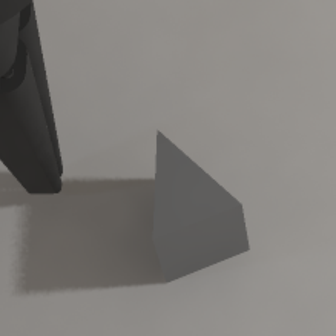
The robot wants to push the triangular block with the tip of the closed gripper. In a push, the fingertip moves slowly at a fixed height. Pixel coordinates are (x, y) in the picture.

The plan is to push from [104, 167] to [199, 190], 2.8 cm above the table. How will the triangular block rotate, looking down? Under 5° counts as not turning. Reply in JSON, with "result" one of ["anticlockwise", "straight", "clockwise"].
{"result": "clockwise"}
